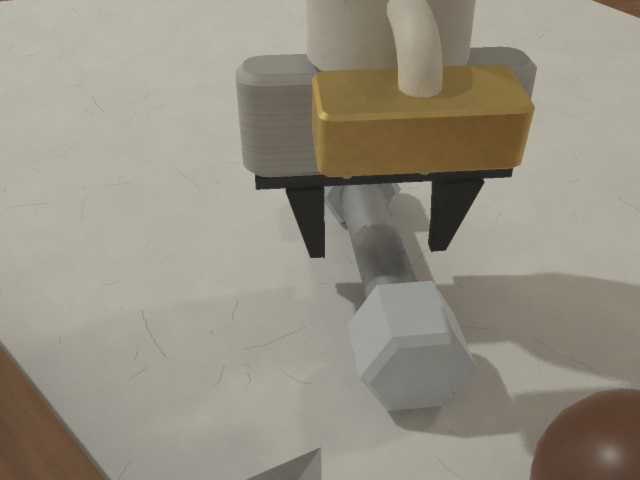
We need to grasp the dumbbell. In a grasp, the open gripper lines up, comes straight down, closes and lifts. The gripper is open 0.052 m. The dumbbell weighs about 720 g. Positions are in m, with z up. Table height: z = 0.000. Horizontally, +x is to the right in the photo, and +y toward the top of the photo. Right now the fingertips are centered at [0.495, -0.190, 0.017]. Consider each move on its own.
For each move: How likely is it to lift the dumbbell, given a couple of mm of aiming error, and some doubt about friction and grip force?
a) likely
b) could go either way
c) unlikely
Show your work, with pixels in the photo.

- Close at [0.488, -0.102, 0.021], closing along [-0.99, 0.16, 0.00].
Open fingertips: [313, 157] and [399, 163]
Their height above the table: 0.021 m
Way in: clear.
The fingers overlap it by 0.019 m from their tips.
They meet a corner or a slope.
That's too steep for friction to hold.
Answer: c

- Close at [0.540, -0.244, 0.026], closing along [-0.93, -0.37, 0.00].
Open fingertips: [442, 325] and [548, 294]
Their height above the table: 0.026 m
Way in: a finger hits the dumbbell at [438, 295].
Answer: c

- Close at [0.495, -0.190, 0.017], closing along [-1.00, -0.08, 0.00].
Open fingertips: [324, 253] and [429, 247]
Their height above the table: 0.017 m
Way in: clear.
The fingers overlap it by 0.014 m from their tips.
Width at the pads: 0.023 m
Once gripped, the pads press on it head-on.
Weight: about 720 g
Center of mass: [378, 247], 0.000 m horizontally from the middle of where it's gripped
The pads can hold that.
Answer: a
